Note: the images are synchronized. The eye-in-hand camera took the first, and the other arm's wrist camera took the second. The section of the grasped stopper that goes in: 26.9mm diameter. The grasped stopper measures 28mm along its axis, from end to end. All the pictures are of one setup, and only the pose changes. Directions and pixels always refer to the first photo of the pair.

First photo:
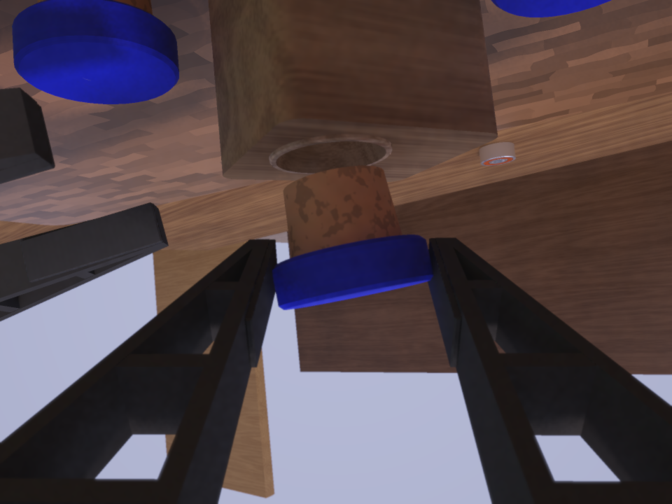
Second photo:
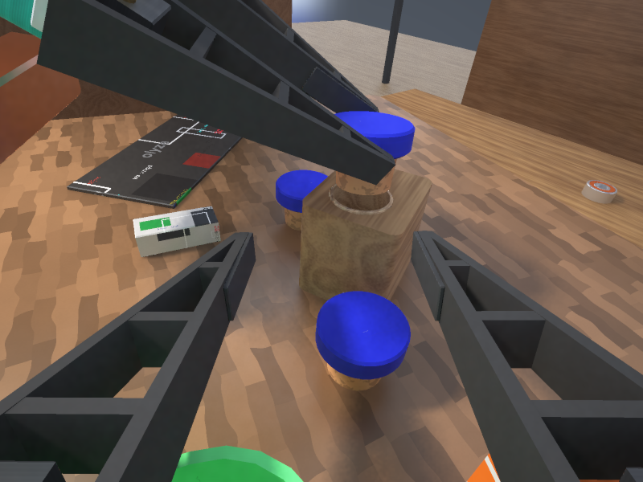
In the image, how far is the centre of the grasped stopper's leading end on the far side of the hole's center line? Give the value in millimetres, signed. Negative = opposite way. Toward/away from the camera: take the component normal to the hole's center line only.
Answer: 0.0
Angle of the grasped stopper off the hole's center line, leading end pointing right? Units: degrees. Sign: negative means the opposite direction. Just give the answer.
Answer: -6
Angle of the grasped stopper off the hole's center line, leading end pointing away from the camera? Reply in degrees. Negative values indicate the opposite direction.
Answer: 1
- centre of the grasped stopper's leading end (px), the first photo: (333, 182)
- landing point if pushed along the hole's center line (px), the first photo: (331, 158)
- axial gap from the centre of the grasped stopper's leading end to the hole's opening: 6.0 mm

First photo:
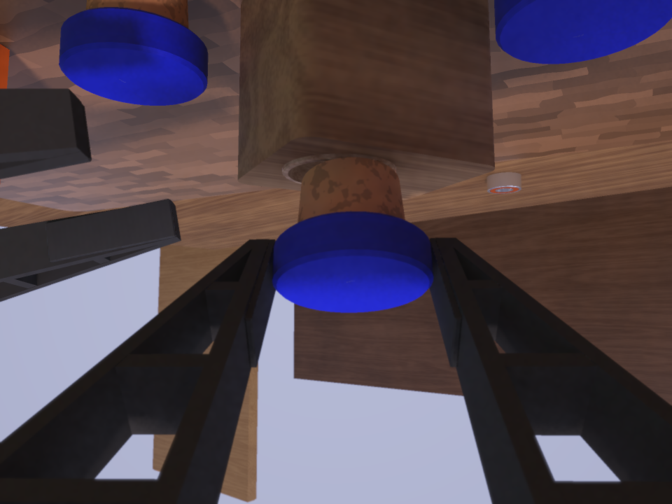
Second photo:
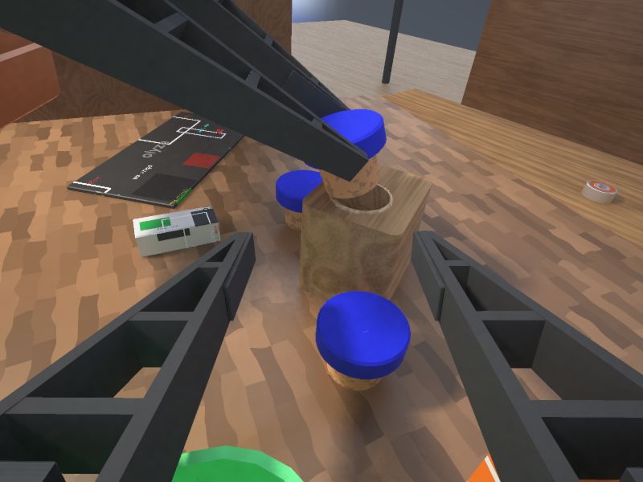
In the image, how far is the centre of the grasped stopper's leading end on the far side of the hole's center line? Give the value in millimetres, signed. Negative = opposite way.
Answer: -4.6
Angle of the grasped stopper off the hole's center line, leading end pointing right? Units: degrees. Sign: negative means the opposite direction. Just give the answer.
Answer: -1
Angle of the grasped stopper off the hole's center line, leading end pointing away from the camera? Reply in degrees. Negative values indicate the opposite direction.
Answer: 19
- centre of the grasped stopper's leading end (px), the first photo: (350, 185)
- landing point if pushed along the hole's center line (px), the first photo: (350, 170)
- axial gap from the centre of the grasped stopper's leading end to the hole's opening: 4.2 mm

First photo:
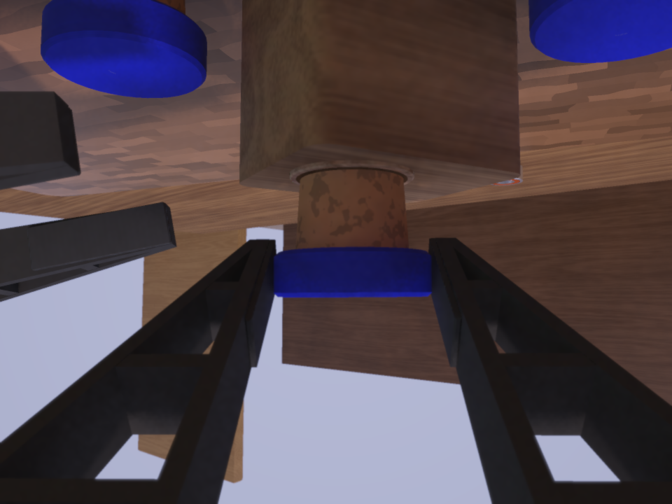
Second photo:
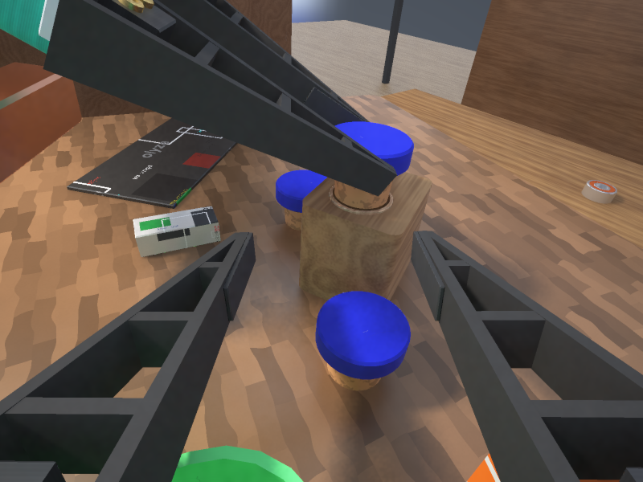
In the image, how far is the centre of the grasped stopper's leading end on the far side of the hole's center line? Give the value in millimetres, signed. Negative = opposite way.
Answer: -0.2
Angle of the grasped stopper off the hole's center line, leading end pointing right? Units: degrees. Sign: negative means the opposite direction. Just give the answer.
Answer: 0
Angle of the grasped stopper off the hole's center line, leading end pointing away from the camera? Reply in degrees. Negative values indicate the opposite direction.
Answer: 0
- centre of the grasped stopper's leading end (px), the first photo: (351, 181)
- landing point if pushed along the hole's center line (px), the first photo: (351, 180)
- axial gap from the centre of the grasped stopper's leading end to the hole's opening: 0.3 mm

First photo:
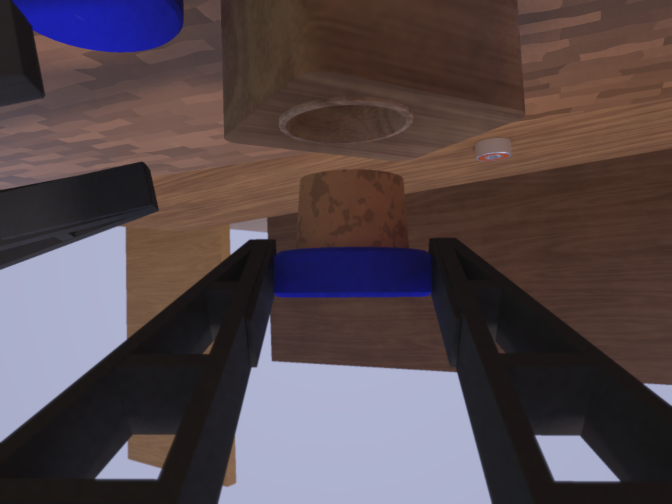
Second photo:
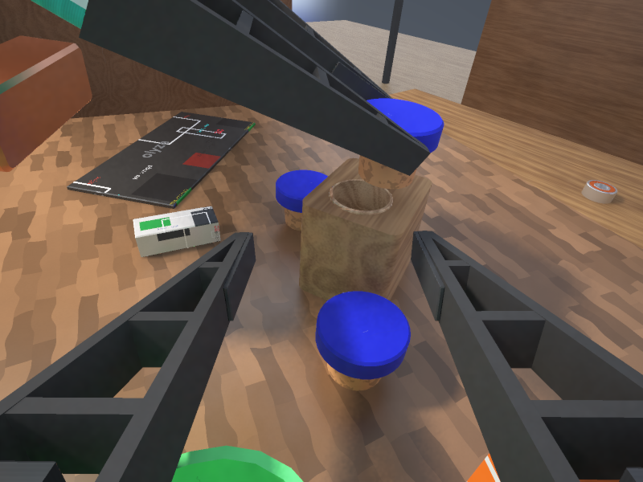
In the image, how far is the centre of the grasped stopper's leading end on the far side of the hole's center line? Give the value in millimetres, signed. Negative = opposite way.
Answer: 10.0
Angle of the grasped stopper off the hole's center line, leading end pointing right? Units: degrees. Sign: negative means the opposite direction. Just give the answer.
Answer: 2
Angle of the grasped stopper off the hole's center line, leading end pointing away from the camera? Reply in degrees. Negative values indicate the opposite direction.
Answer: 0
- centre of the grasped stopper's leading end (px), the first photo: (351, 181)
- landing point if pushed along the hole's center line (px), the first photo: (349, 138)
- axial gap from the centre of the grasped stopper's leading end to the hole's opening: 10.6 mm

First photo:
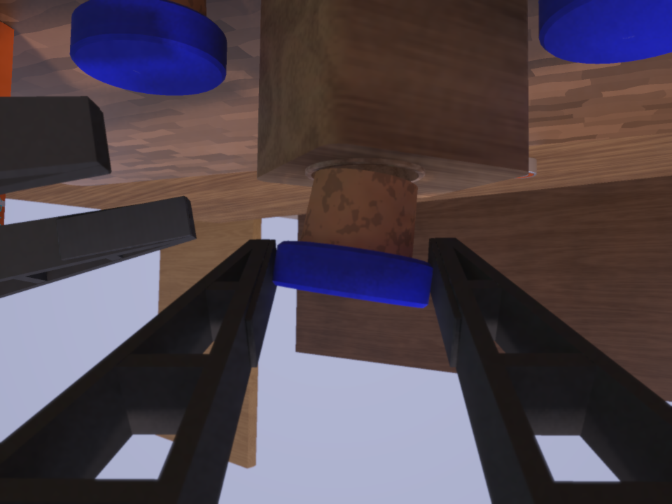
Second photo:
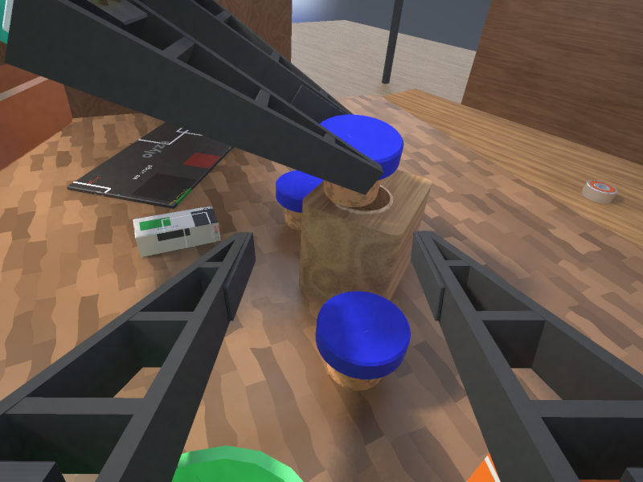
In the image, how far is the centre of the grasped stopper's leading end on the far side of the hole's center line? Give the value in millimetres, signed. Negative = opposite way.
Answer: -5.4
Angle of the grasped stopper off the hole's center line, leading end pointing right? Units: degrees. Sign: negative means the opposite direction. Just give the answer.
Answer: 8
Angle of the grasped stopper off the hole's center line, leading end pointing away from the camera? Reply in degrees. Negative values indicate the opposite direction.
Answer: 1
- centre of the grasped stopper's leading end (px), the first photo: (366, 181)
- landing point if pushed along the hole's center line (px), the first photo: (366, 172)
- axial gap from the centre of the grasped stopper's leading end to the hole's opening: 2.4 mm
